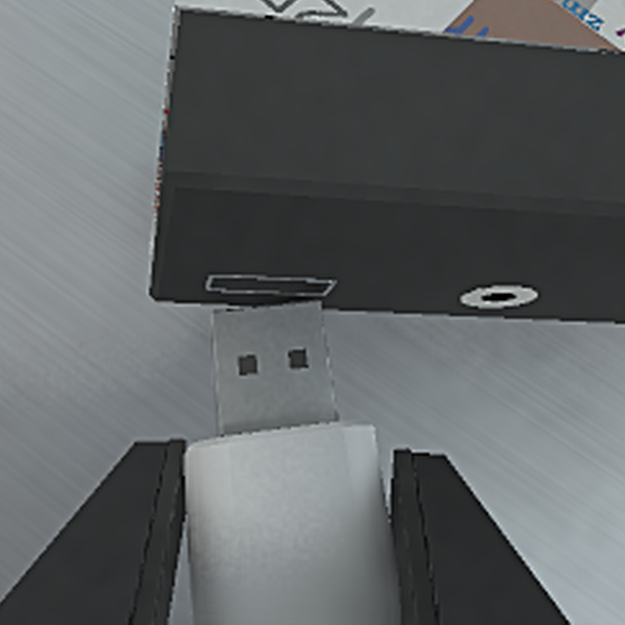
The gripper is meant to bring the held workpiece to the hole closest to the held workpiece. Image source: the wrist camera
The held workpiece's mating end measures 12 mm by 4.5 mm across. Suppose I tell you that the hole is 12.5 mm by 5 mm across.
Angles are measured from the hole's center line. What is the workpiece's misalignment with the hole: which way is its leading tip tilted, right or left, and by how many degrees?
Left, 7 degrees

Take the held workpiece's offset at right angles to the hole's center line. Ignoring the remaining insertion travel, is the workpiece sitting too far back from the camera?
Yes.

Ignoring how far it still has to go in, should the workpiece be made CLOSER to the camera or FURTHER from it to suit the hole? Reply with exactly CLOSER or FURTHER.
CLOSER

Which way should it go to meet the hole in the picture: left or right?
Right

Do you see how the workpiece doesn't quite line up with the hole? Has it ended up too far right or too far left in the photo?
It's ended up too far left.

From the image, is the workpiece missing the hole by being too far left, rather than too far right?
Yes
